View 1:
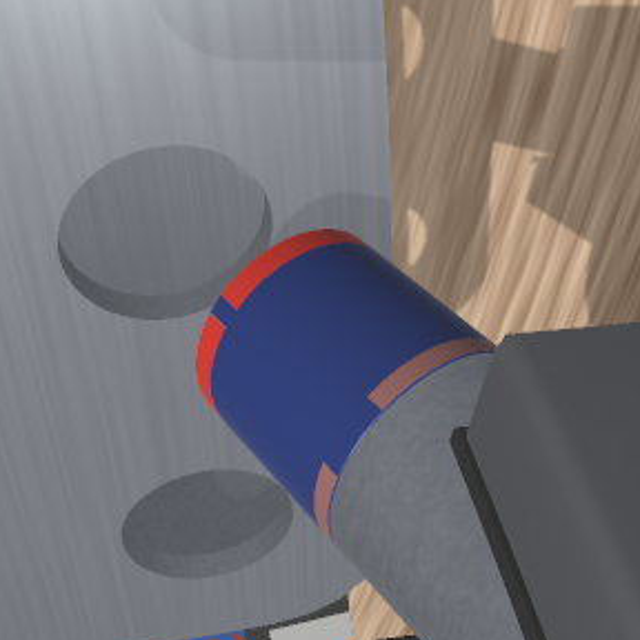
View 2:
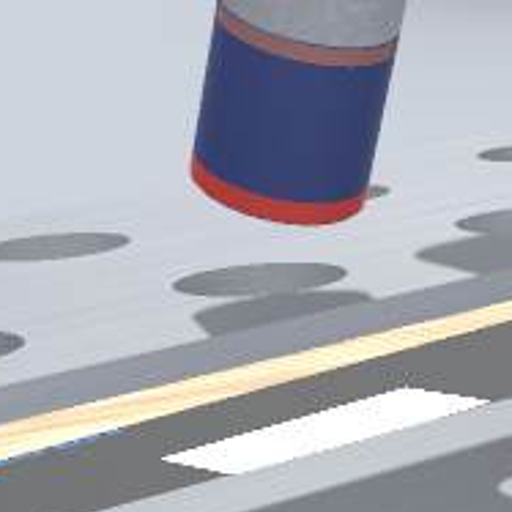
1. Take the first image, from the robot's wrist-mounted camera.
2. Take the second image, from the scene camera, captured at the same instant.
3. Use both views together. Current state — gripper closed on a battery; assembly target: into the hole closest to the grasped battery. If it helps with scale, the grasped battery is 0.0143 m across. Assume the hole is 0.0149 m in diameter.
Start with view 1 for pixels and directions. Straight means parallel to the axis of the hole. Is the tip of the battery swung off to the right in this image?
No.
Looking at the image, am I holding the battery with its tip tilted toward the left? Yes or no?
Yes
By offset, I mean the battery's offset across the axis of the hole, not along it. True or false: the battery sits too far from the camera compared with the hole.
True
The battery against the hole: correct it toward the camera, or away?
toward the camera
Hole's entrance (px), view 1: (166, 237)
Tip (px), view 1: (288, 325)
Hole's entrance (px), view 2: (260, 279)
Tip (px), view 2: (277, 188)
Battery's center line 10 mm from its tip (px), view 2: (298, 71)
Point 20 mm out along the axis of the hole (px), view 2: (237, 35)
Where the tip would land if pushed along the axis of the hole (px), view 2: (286, 291)
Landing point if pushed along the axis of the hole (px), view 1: (263, 246)
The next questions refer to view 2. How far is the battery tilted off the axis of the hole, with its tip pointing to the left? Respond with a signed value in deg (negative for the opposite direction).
14
